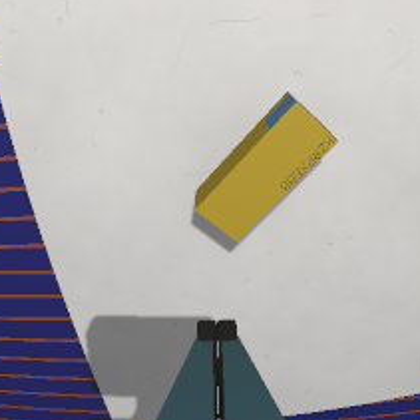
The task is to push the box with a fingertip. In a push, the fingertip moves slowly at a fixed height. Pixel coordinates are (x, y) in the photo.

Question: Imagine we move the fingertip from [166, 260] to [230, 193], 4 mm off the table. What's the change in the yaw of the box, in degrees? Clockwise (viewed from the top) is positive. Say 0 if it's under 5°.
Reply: 0
